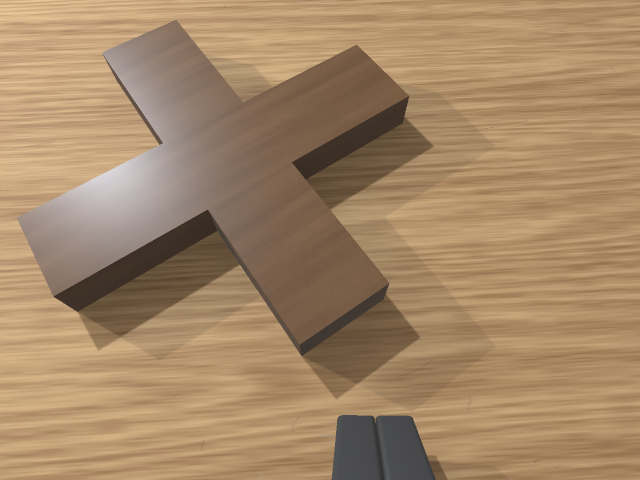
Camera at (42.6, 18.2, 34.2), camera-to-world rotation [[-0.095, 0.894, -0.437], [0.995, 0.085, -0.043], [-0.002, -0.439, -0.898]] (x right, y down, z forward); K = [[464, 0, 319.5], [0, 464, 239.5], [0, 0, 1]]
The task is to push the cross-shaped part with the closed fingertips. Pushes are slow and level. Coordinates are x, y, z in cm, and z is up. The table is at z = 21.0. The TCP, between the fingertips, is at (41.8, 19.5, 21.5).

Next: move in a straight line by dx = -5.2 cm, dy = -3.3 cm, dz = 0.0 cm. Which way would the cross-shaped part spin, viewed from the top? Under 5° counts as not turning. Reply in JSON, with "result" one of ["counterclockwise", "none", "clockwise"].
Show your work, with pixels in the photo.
The push goes from (374, 436) to (272, 241).
In the photo, it goes mostly up.
The center of mass is at (230, 165).
The push's line passes through the center of mass.
Pushing up, through the center of mass, slides it with almost no turn.
Answer: {"result": "none"}
